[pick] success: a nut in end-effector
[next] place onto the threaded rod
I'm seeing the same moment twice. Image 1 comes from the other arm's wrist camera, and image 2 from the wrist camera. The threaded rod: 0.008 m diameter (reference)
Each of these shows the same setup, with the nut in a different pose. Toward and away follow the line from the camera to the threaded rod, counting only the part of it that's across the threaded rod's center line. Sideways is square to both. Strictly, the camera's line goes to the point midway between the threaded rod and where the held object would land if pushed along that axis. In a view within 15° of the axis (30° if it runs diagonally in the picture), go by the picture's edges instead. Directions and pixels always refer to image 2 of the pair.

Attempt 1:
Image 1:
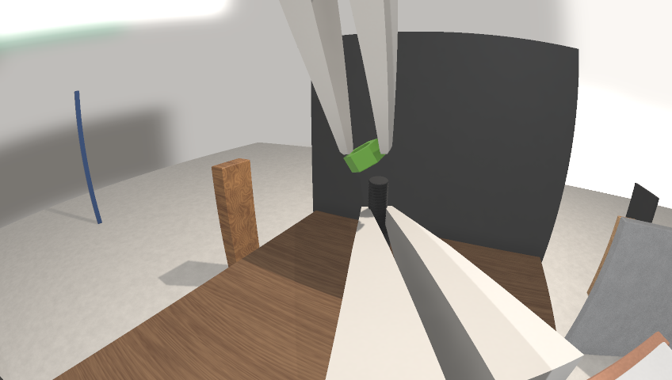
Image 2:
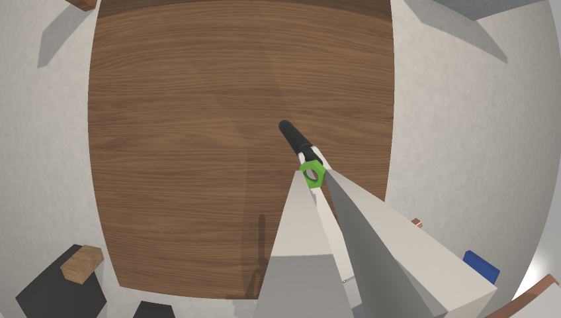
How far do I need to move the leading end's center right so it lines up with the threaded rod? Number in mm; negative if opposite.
3.6
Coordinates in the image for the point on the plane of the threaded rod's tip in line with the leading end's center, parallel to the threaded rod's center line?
(310, 167)
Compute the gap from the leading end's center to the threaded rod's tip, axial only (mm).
6.8 mm

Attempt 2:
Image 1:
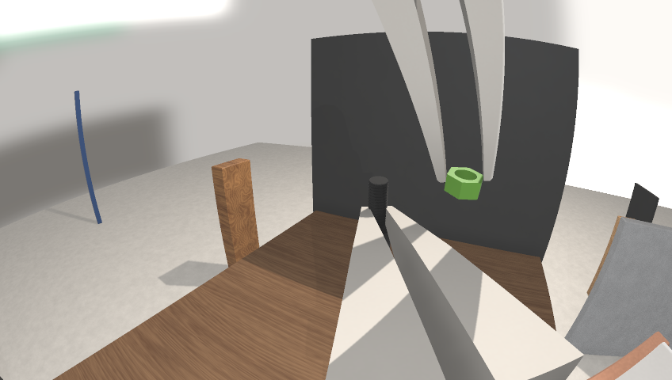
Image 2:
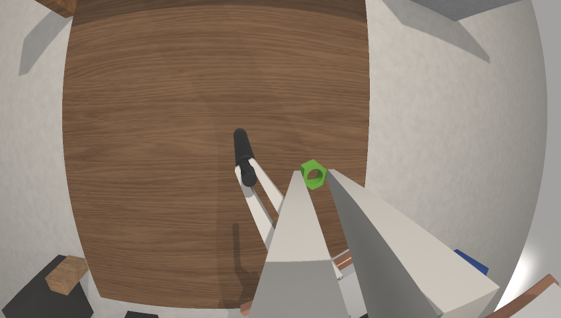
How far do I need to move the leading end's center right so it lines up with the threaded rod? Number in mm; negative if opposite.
-29.8
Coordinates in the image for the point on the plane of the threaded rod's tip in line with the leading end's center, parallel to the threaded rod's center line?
(310, 171)
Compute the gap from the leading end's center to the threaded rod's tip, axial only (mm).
0.3 mm

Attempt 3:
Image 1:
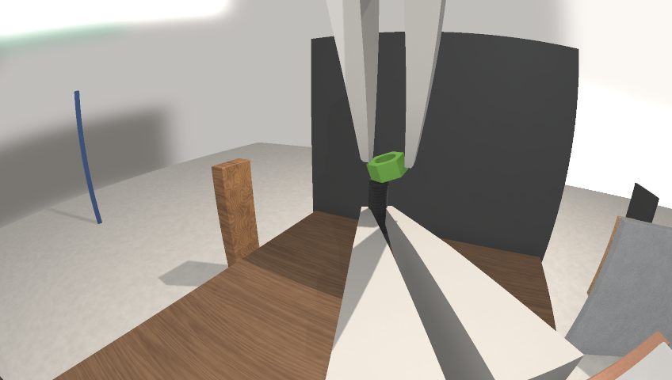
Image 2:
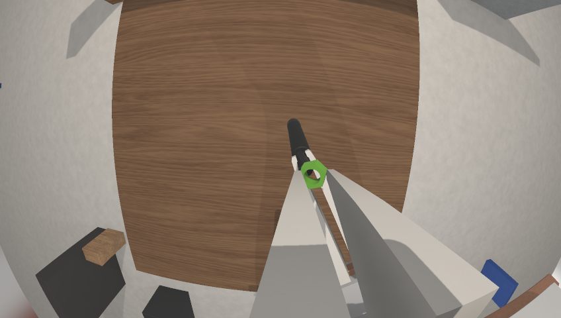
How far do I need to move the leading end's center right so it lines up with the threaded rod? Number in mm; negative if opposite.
-4.3
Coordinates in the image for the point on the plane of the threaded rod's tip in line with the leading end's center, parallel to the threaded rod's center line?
(313, 169)
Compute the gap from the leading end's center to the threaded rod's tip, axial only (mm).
2.8 mm

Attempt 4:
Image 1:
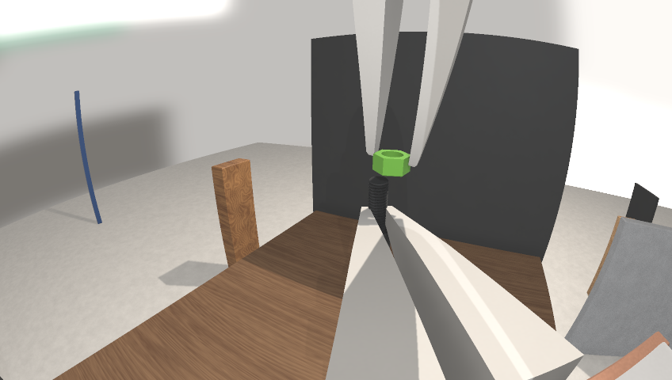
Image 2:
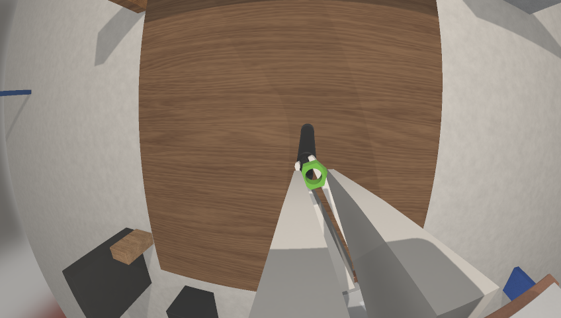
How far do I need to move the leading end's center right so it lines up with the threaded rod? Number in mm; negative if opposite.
-4.0
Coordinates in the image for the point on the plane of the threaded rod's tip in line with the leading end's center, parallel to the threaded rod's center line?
(313, 170)
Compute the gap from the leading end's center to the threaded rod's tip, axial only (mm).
3.1 mm

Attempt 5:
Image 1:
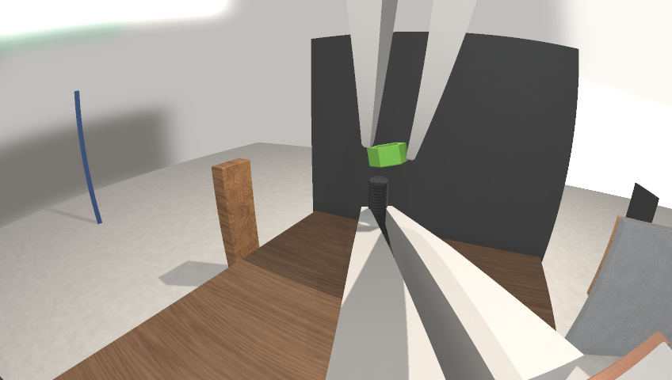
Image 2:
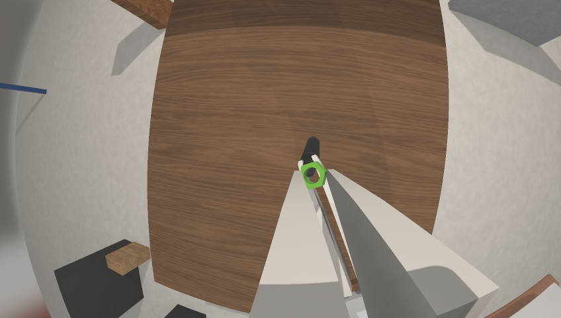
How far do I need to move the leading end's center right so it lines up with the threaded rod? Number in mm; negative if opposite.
-4.0
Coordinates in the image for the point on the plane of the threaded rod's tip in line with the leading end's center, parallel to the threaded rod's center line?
(315, 171)
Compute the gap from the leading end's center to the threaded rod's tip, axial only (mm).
7.7 mm
